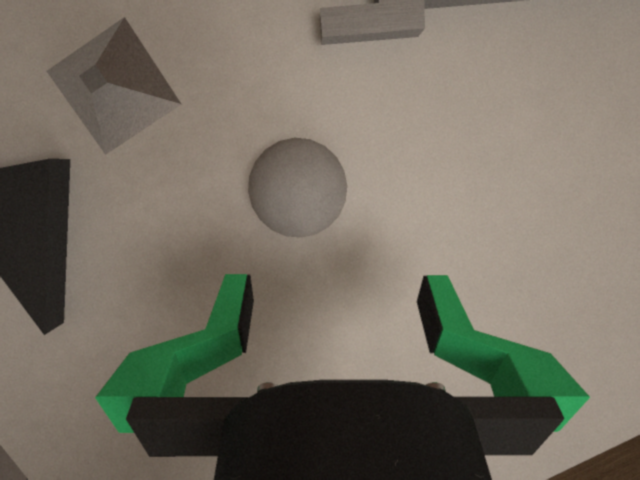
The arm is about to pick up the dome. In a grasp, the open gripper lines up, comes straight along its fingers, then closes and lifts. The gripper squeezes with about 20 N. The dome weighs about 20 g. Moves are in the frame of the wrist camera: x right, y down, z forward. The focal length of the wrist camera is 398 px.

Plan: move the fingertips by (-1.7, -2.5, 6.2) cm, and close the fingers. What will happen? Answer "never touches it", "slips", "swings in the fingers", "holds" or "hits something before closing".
slips
